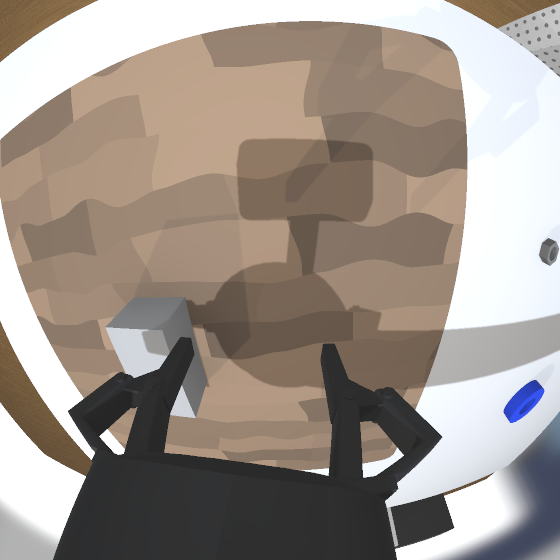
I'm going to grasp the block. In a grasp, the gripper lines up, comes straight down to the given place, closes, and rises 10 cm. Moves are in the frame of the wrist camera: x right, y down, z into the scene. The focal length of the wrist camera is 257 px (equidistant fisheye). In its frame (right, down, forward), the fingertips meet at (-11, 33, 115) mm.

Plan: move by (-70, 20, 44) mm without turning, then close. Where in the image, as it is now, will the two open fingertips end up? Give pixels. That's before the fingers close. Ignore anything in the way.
(127, 350) and (203, 360)

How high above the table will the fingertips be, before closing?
15 mm

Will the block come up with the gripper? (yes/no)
yes
